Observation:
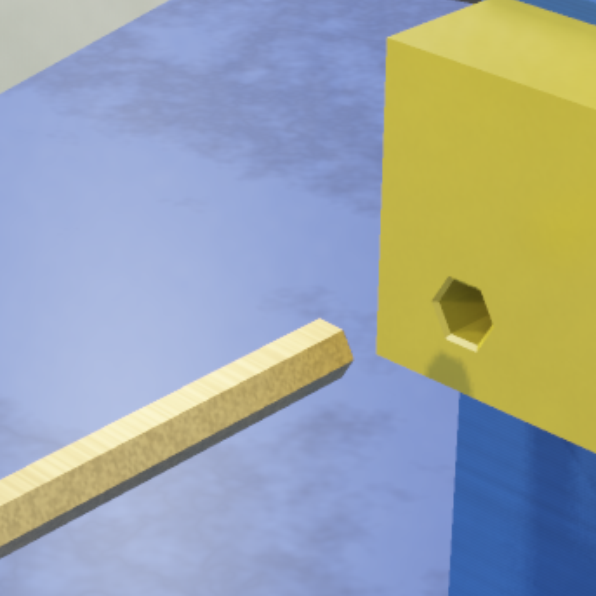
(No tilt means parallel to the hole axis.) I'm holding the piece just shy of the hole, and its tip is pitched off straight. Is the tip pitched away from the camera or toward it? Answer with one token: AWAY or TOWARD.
TOWARD

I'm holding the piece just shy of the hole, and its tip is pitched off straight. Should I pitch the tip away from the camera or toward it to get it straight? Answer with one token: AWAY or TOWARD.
AWAY

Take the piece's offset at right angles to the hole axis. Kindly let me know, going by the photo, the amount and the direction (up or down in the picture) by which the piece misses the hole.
Up, 3 mm
